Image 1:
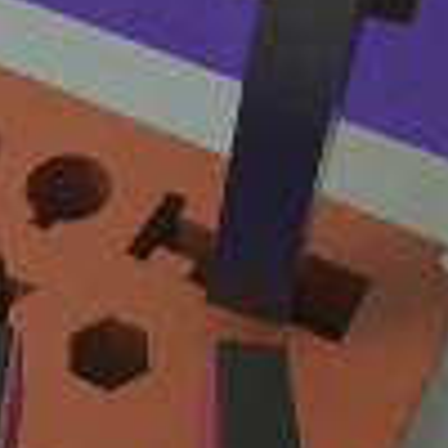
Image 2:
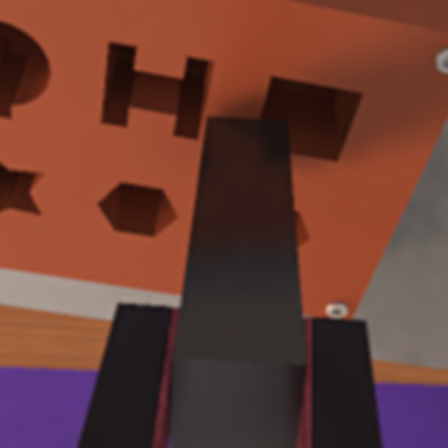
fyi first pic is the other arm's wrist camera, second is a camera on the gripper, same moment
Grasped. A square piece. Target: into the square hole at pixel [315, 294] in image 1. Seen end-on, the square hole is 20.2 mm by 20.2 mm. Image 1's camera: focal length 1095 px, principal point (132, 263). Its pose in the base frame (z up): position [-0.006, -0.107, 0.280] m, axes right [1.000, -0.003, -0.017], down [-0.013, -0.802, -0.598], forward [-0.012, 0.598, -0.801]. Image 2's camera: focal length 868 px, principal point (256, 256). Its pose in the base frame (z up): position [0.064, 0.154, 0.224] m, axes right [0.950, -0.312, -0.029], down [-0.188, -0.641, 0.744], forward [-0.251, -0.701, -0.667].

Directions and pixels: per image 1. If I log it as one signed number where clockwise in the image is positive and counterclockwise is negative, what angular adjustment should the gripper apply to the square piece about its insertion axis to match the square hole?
8°

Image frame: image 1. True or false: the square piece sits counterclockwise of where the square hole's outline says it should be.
True.

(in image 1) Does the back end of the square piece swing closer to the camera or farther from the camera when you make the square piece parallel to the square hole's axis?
Closer

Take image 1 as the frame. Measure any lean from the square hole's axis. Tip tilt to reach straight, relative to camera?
17° away from the camera.

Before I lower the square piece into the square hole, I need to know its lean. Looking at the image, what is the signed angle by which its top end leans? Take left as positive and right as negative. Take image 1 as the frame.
-3°

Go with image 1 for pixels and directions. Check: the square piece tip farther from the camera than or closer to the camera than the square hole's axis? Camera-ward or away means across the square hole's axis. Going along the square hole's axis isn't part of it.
Closer

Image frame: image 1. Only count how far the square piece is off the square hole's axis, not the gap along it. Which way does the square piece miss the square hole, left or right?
left

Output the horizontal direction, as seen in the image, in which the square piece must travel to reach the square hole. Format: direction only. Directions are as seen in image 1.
right

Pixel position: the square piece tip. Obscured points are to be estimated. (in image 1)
(252, 292)

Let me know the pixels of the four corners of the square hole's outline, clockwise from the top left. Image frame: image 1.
(293, 246), (373, 280), (338, 344), (256, 308)

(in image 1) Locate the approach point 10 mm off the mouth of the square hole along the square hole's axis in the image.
(320, 268)

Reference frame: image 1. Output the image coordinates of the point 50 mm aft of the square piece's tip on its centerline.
(294, 94)

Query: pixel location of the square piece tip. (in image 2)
(244, 155)

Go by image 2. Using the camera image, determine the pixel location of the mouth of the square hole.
(306, 120)

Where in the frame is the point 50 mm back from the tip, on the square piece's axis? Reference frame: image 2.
(240, 274)

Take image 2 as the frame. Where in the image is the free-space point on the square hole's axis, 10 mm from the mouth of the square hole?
(306, 151)

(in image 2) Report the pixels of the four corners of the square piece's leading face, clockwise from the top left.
(206, 115), (288, 120), (281, 193), (203, 189)

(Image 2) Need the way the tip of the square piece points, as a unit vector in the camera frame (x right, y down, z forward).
[0.00, -0.51, 0.86]

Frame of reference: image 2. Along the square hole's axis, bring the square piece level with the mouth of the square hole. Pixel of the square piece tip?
(245, 143)

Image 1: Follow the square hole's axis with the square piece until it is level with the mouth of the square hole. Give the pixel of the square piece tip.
(251, 302)

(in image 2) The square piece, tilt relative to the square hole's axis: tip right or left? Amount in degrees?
Left, 1 degree

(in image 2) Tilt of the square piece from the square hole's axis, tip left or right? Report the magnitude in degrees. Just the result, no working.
Left, 1 degree
